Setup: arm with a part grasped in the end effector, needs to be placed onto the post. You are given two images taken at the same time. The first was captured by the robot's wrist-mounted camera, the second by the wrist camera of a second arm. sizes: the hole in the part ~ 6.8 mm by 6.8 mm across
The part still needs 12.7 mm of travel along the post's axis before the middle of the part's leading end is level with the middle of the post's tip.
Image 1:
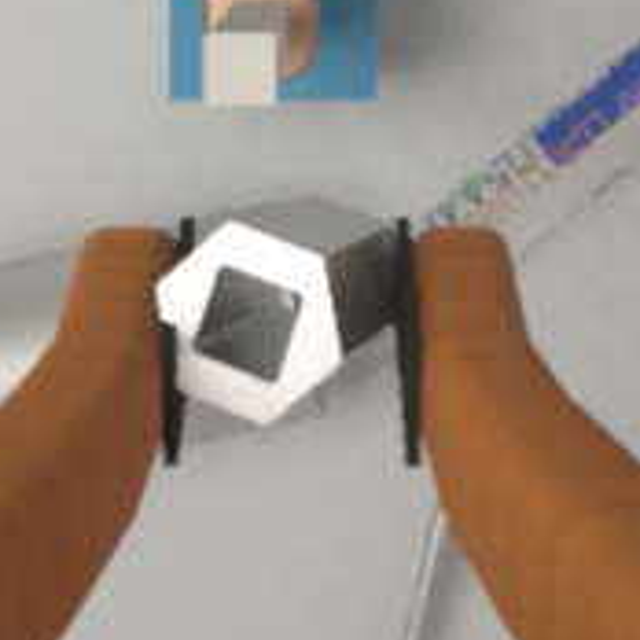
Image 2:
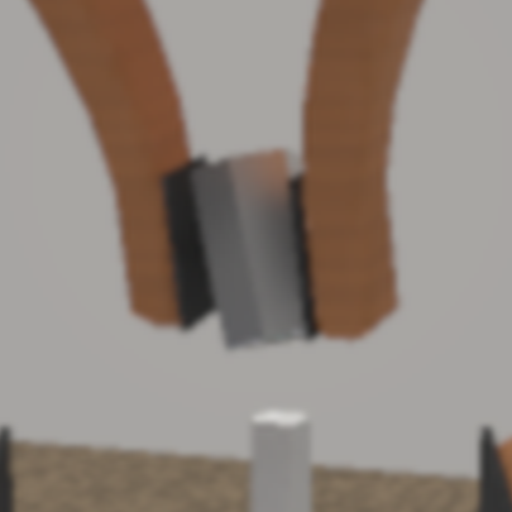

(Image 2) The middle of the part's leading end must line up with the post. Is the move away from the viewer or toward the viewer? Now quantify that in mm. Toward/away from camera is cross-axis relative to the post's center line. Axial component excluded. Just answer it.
18 mm away

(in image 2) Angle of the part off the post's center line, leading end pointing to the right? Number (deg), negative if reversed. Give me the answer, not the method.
11.6

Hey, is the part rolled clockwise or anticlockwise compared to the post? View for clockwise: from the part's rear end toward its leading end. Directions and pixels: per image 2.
clockwise

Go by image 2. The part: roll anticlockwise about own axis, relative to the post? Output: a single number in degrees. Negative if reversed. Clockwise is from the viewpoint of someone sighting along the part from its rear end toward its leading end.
-18.3

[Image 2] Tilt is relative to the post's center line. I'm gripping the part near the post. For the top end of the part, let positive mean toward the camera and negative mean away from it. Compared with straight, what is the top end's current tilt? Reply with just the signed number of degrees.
-10.5

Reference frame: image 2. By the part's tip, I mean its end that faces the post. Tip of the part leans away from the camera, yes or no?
No

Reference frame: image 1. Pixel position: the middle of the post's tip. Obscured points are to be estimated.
[240, 69]

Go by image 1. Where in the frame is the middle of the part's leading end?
[329, 279]

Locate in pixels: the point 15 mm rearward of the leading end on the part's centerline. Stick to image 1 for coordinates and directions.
[278, 307]

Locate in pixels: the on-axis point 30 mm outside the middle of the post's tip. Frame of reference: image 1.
[222, 110]

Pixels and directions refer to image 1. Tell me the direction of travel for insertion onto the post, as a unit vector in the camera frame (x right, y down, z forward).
[0.00, -0.01, 1.00]

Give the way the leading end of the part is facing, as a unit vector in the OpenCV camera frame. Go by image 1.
[0.26, 0.06, 0.96]

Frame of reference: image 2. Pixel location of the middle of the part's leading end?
[280, 340]

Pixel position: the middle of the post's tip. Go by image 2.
[281, 417]

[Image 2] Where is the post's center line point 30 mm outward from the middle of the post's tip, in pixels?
[282, 192]

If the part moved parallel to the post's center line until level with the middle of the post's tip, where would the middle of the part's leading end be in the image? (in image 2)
[280, 444]

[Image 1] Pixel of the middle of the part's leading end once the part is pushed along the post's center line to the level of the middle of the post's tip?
[329, 248]

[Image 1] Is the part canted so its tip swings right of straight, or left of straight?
Right

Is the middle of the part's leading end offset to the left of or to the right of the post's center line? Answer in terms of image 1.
right

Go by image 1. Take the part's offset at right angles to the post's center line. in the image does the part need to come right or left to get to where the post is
left

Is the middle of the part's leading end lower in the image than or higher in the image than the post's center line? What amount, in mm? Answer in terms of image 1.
16 mm lower

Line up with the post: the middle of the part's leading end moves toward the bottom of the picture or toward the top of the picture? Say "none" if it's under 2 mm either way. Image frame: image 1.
up
